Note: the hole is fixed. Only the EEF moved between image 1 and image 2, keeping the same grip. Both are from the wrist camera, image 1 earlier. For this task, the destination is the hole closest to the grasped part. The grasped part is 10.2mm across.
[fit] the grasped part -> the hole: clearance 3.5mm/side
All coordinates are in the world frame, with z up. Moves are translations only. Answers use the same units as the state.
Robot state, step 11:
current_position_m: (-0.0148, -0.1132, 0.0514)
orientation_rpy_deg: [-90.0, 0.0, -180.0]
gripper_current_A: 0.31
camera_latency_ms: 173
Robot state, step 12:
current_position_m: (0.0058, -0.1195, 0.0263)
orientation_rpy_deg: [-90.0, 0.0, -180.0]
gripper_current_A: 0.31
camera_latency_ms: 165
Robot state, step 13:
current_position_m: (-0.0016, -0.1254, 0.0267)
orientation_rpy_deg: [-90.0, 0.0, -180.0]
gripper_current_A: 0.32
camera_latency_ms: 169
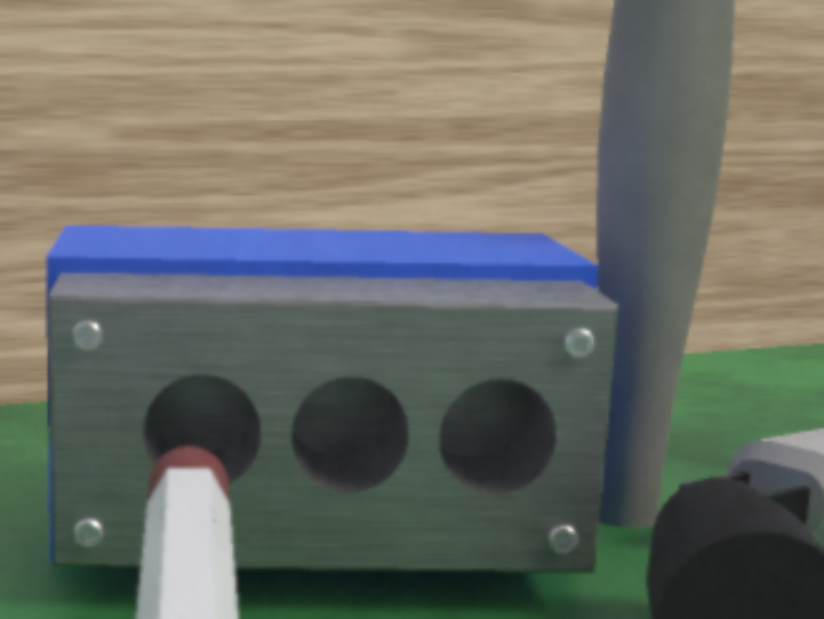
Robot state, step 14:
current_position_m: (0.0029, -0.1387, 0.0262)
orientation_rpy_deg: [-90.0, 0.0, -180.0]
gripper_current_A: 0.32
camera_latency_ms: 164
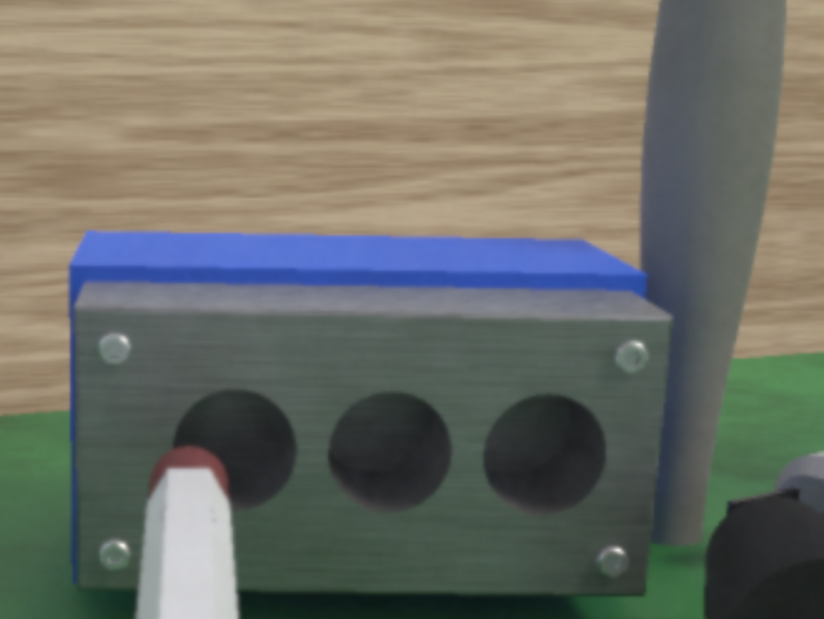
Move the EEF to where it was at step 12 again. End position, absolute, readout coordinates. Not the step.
(0.0058, -0.1195, 0.0263)
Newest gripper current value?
0.32 A
